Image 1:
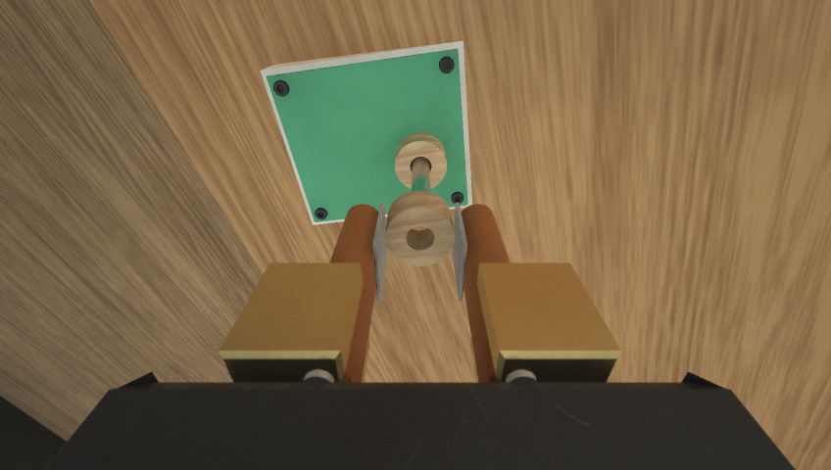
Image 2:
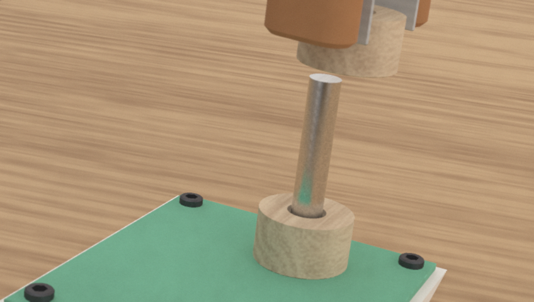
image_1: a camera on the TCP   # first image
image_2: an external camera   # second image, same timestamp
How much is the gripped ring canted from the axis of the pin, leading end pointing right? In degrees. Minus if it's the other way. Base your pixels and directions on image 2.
-1

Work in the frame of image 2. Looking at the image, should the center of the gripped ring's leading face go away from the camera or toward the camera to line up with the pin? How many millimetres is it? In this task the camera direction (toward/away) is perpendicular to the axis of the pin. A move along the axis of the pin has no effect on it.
away, 2.9 mm

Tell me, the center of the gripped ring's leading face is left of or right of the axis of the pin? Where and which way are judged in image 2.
right

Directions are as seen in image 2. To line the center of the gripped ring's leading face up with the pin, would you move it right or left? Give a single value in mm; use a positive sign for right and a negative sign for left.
-4.5

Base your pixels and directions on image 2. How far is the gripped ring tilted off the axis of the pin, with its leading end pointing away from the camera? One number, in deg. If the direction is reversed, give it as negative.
-1
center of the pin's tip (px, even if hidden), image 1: [420, 201]
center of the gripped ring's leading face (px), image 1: [419, 219]
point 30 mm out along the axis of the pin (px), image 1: [421, 245]
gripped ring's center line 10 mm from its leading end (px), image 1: [419, 233]
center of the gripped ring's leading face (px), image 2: [346, 64]
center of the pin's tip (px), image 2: [325, 78]
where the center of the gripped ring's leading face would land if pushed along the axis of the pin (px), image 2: [343, 83]
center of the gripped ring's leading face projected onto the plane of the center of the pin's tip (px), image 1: [419, 213]
